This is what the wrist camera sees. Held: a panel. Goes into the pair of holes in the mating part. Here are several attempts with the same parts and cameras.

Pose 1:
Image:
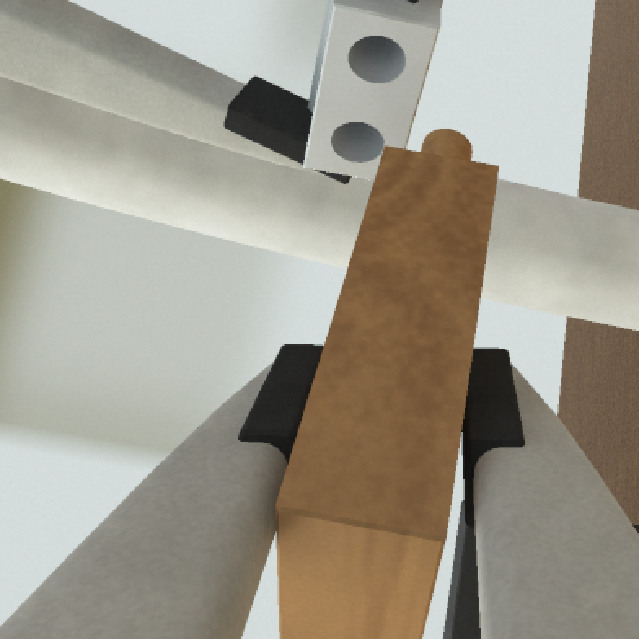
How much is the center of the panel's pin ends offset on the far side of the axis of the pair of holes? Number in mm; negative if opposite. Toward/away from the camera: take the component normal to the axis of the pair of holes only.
13.9
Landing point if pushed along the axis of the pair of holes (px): [442, 168]
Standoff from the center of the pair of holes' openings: 4.6 mm

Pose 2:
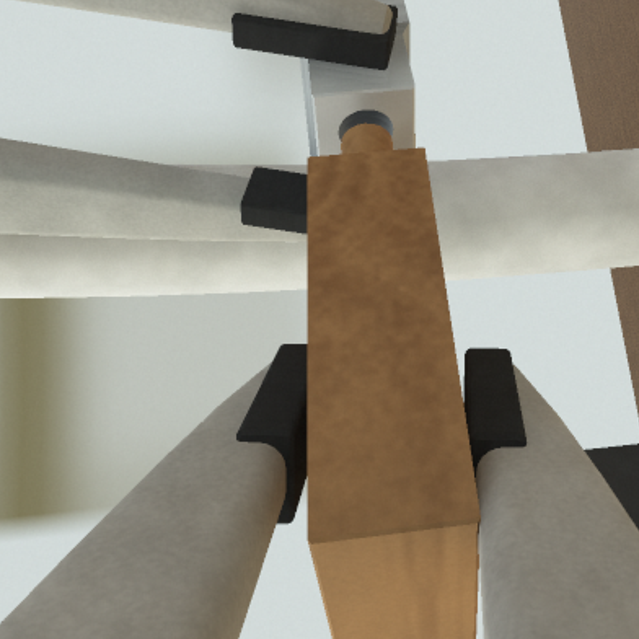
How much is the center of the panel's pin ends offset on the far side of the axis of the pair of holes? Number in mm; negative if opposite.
-0.1
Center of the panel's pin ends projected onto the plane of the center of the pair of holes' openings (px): [368, 170]
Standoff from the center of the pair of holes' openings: 2.6 mm
